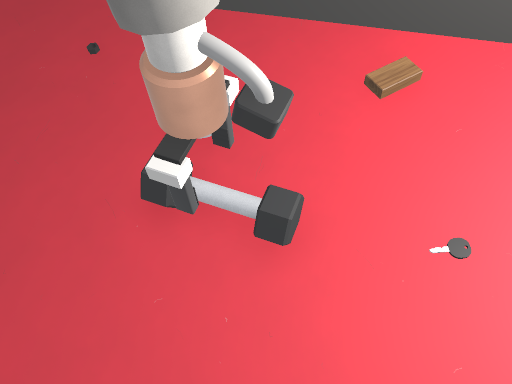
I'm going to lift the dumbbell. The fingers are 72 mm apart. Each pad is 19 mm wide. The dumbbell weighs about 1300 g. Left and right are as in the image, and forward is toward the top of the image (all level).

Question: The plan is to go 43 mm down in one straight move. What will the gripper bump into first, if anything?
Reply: Nothing
